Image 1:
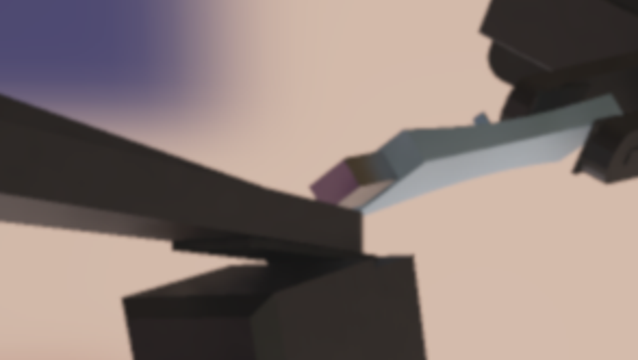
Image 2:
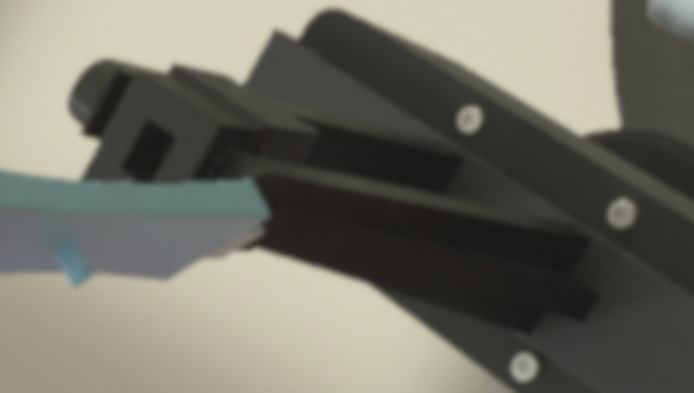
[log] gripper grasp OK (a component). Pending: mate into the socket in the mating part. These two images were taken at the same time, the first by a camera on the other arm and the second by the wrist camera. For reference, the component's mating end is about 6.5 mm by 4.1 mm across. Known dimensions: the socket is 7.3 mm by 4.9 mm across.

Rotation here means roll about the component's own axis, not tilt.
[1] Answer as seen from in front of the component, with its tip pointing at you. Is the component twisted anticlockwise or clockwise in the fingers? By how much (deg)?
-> 31° clockwise

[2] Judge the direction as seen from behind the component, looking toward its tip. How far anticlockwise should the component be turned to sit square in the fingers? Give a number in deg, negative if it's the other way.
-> -31

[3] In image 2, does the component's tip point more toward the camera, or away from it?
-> away

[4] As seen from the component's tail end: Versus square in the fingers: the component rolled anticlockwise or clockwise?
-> anticlockwise

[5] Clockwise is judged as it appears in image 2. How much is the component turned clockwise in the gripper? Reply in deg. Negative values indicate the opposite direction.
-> -31
